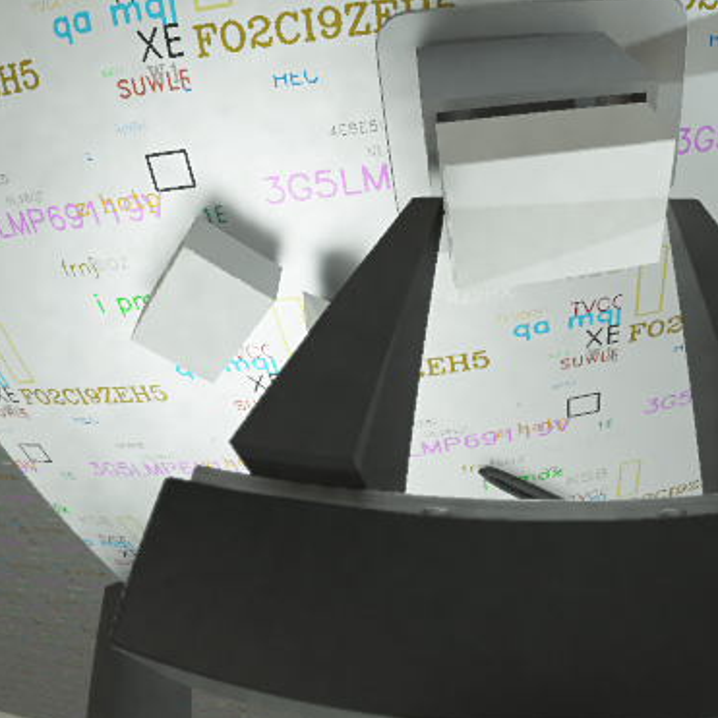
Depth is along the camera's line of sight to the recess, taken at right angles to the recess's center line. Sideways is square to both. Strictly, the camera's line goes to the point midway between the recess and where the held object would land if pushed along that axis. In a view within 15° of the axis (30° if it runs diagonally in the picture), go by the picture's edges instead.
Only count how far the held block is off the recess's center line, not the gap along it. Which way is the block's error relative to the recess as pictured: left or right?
Left

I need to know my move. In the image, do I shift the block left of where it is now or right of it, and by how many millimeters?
Right of it, 1.2 mm

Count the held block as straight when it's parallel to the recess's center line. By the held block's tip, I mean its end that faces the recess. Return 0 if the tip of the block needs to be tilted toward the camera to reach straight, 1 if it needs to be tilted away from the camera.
1

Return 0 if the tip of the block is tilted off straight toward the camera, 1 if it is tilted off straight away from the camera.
0

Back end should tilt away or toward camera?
toward
